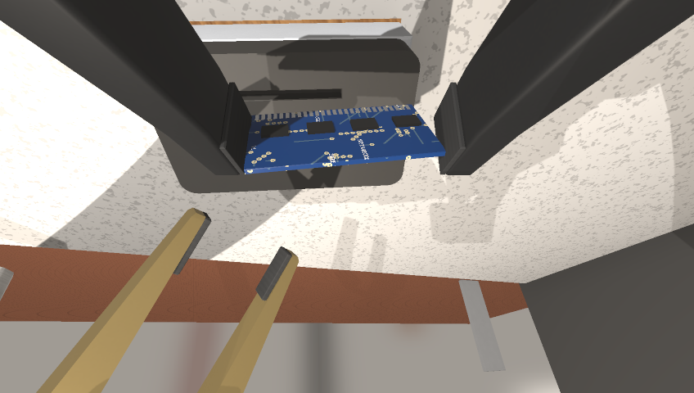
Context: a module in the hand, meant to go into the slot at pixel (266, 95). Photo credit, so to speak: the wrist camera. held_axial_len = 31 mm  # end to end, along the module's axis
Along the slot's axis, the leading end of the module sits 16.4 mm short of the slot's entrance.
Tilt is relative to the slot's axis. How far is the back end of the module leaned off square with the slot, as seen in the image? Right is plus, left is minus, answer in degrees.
5.2°
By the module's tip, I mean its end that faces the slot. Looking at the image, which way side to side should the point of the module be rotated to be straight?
Right
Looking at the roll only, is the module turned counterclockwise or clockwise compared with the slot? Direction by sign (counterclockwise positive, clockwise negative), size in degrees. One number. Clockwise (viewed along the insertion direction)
0.0
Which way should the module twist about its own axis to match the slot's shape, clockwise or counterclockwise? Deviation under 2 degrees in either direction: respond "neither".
neither
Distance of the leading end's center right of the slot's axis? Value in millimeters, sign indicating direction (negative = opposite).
+24.7
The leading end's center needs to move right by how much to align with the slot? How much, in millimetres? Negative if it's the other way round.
-24.7
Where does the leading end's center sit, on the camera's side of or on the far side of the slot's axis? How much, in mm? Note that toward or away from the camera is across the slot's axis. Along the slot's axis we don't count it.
Camera's side, 5.0 mm
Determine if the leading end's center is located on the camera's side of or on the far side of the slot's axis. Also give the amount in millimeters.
Camera's side, 5.0 mm
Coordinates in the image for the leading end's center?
(333, 111)
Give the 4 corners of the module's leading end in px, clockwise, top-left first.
(253, 114), (409, 104), (408, 108), (254, 119)
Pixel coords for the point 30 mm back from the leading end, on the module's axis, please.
(348, 160)
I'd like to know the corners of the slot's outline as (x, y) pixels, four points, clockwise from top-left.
(188, 93), (341, 89), (341, 97), (191, 102)
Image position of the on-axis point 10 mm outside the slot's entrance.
(263, 106)
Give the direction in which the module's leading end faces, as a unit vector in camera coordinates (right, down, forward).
[-0.16, -0.66, 0.73]
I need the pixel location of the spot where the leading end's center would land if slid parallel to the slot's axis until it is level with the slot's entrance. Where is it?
(331, 93)
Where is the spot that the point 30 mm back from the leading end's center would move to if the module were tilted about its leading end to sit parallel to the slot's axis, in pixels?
(339, 159)
